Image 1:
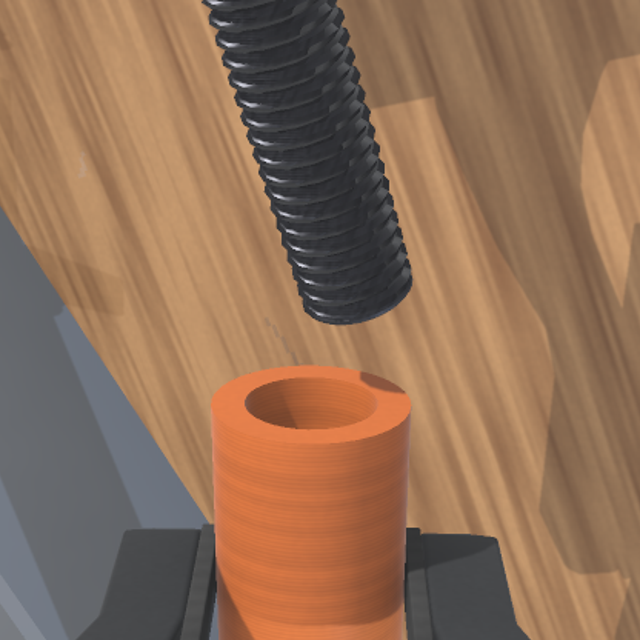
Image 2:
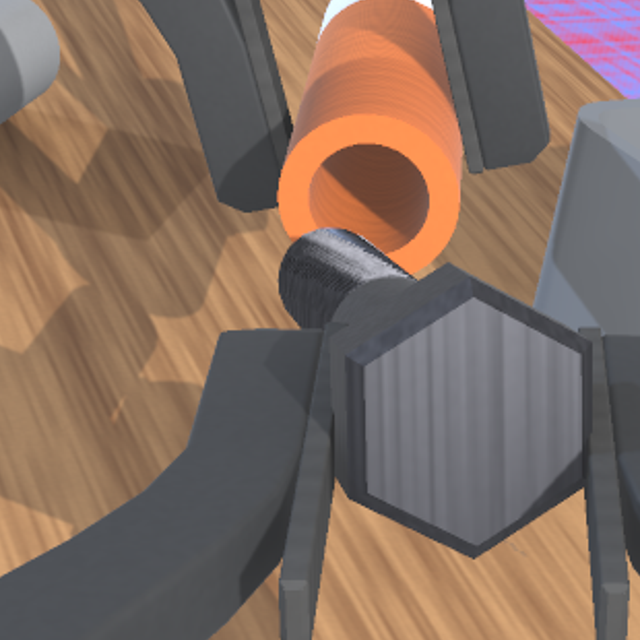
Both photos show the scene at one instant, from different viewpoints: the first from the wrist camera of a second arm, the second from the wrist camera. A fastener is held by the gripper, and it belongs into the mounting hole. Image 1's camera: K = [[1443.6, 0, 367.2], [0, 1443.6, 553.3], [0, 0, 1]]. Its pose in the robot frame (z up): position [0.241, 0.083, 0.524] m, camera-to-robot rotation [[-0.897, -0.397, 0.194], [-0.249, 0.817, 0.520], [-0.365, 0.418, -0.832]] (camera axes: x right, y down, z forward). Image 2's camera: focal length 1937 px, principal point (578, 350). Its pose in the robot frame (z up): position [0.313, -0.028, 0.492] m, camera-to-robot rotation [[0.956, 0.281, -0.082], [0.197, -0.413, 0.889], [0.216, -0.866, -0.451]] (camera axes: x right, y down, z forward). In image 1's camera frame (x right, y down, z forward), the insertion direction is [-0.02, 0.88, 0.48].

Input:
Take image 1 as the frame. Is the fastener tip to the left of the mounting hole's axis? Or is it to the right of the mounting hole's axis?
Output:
right
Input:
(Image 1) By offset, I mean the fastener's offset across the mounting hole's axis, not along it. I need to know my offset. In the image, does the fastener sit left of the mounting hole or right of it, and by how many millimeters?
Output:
Right of it, 4.0 mm
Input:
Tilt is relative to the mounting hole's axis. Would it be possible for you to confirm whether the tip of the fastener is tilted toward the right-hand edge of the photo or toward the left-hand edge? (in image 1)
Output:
It is tilted toward the right-hand edge.
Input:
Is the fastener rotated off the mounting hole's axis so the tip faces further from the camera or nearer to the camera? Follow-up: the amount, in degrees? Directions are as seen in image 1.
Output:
13 deg further
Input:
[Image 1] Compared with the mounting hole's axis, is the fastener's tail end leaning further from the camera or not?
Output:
no
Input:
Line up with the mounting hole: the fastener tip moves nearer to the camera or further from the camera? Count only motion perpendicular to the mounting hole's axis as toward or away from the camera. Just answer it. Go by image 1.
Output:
nearer
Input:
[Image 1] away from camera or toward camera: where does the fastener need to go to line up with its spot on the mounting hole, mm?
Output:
toward camera, 3.7 mm
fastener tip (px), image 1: (359, 294)
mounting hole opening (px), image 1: (311, 402)
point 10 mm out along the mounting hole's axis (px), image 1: (311, 291)
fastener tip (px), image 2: (329, 279)
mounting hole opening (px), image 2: (369, 200)
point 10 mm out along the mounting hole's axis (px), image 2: (362, 241)
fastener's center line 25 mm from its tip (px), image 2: (374, 322)
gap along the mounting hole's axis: 8.6 mm
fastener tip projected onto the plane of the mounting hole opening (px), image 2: (336, 242)
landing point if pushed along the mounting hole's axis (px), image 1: (357, 386)
